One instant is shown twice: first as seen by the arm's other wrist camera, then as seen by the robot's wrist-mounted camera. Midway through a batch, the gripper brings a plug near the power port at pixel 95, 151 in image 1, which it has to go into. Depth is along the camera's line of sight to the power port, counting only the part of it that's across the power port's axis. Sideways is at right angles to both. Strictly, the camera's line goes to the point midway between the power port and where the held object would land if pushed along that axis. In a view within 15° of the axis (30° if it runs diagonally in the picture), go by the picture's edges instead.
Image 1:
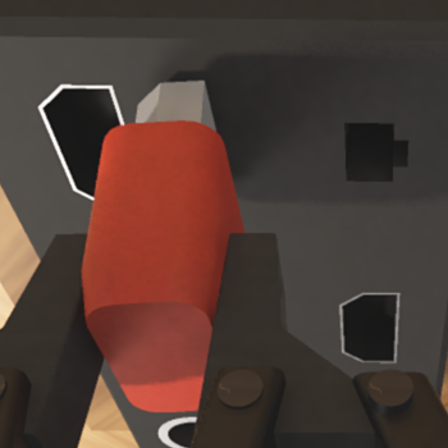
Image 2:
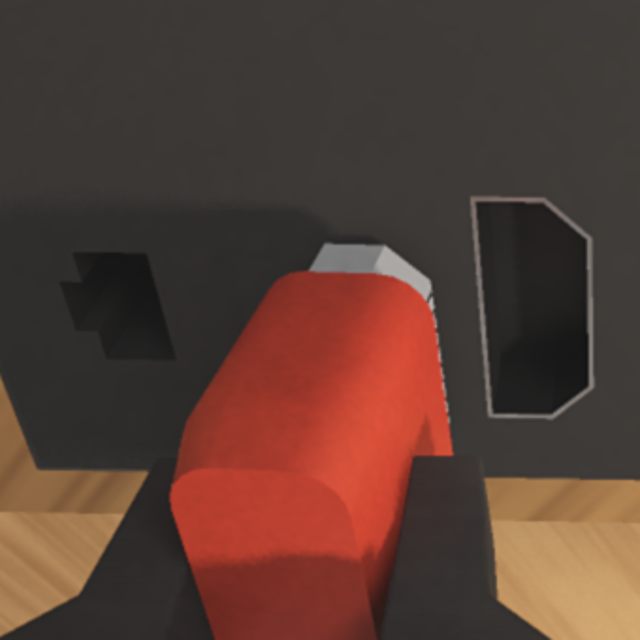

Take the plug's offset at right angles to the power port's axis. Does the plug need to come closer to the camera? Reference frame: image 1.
No.
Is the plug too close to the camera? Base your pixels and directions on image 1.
Yes.
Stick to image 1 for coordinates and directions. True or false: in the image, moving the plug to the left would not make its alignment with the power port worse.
True
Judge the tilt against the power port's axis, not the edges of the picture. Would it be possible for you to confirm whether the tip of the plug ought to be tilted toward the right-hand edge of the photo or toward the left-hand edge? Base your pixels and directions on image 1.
It ought to be tilted toward the right-hand edge.
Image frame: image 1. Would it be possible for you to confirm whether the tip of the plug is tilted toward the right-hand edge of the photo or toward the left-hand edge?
It is tilted toward the left-hand edge.
